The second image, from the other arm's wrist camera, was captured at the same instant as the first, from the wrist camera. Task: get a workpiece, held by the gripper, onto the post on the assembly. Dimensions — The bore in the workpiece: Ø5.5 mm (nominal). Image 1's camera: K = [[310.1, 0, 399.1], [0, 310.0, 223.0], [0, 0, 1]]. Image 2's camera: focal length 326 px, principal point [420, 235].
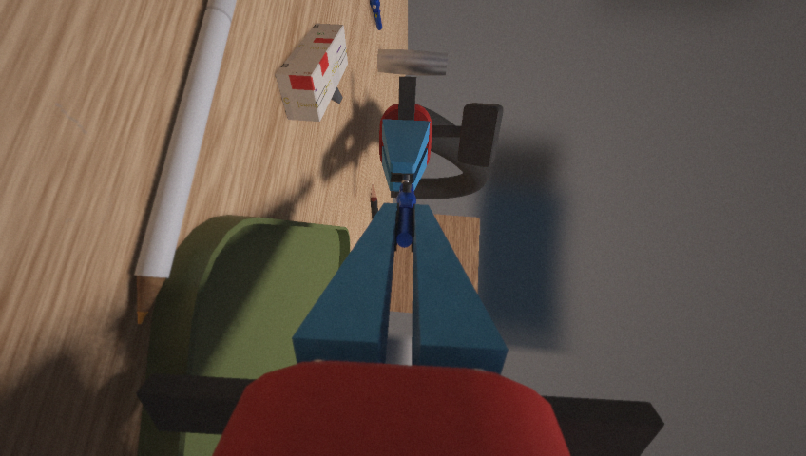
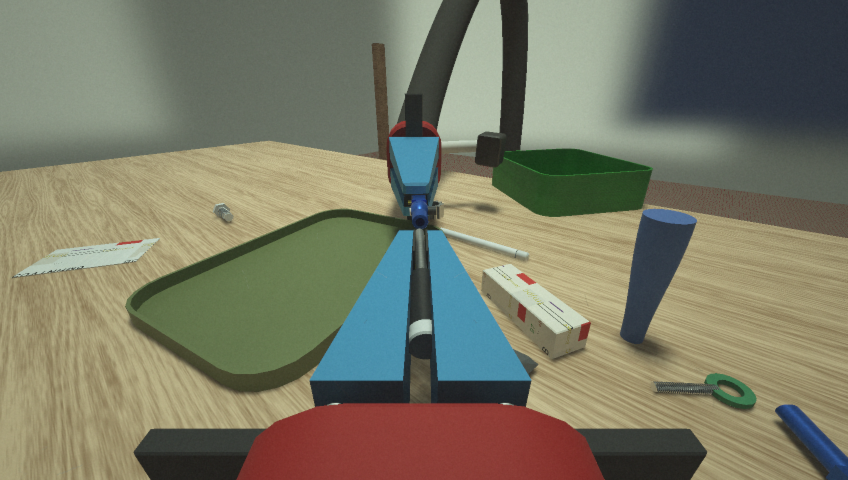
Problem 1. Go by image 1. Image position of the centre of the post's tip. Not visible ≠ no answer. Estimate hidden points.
[405, 183]
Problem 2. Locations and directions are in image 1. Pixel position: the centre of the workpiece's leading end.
[406, 188]
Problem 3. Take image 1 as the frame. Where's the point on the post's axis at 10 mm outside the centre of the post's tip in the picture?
[404, 189]
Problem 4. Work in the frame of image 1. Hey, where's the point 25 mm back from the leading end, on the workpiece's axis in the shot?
[406, 204]
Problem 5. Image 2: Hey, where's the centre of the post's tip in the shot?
[419, 232]
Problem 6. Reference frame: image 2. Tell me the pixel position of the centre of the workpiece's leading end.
[420, 222]
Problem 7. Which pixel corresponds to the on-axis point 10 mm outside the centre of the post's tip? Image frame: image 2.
[418, 224]
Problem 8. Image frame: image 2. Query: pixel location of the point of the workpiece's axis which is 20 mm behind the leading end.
[419, 209]
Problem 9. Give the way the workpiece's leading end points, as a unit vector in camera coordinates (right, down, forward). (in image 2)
[0.03, 0.44, -0.90]
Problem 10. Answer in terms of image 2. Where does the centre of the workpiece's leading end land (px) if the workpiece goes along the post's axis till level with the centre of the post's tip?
[420, 229]
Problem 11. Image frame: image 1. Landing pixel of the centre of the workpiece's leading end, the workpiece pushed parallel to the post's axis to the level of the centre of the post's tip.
[407, 182]
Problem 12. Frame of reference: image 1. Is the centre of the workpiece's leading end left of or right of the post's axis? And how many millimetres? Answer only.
1 mm right
